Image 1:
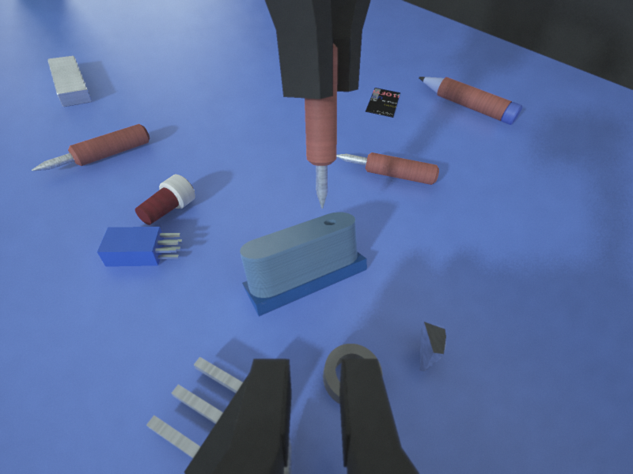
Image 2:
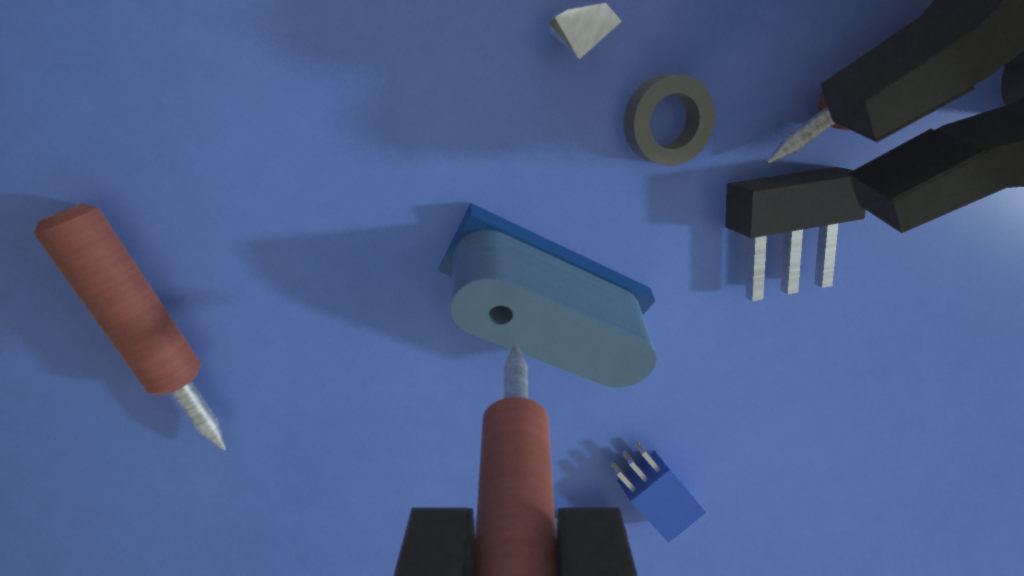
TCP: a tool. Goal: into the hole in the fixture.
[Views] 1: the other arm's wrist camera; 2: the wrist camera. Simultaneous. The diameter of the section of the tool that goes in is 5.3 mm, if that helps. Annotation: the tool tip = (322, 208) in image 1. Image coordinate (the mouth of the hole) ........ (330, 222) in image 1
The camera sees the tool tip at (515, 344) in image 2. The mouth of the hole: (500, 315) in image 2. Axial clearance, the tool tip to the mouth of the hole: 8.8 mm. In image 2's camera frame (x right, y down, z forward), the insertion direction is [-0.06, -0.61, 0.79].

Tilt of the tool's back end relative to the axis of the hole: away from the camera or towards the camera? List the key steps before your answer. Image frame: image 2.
If it were straight, the tool would be seen about 43° from end-on
It's seen about 39° from end-on
Its back end leans 43 - 39 = 4° towards the camera, so its leading end points away from the camera
=> towards
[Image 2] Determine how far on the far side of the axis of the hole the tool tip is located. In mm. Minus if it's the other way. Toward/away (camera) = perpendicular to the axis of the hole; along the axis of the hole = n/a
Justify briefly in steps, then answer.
Image 2: leading end at (515, 344), hole at (500, 315)
Image 1: leading end at (322, 208), hole at (330, 222)
Let g be the gap along the axis, d the offset away from image 2's camera, and s the offset to the right in image 2
s ≈ 3.1 mm
In image 2 it looks 7.1 mm out along the axis: 0.65 g + 0.76 d - 0.01 s = 7.1
In image 1 it looks -3.1 mm across the axis (right is positive): -0.88 d - 0.48 s = -3.1
Solving: g = 8.8 mm, d = 1.8 mm
=> 1.8
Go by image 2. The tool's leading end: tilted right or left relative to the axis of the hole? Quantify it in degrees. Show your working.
Leading end at (515, 344)
50 mm back along its center line: (515, 536)
If it were straight, that would be at (532, 546)
The difference has a component of 16.4 px left
At about 5.96 px/mm, that's 16.4 / 5.96 = 2.8 mm
Its back end leans asin(2.8 / 50) = 3° that way, so its leading end points right
=> 3° right
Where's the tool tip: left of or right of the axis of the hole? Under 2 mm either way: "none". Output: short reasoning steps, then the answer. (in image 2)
Leading end at (515, 344), hole at (500, 315)
Gap along the axis ≈ 8.8 mm
Pushed straight in, it lands at (513, 320)
Its miss has a component of 12.5 px right
Scale that way ≈ 4.08 px/mm
Offset = 12.5 / 4.08 = 3.1 mm
=> right
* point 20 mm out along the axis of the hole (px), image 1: (326, 184)
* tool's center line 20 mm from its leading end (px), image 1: (321, 167)
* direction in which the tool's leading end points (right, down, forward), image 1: [0.02, 0.88, 0.47]
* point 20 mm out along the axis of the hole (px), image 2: (504, 374)
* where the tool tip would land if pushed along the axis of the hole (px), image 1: (324, 224)
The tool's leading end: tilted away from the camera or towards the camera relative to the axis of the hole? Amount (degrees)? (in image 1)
1° towards
